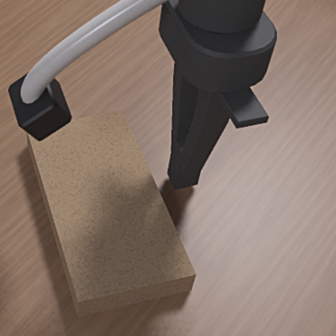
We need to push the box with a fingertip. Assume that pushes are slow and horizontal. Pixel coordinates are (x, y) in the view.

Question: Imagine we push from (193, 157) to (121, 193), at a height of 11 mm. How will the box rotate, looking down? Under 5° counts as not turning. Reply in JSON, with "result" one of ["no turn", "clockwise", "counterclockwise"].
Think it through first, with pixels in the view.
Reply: In the view, it goes mostly left.
The center of mass is at (102, 203).
The push's line passes through the center of mass.
Pushing left, through the center of mass, slides it with almost no turn.
Answer: {"result": "no turn"}
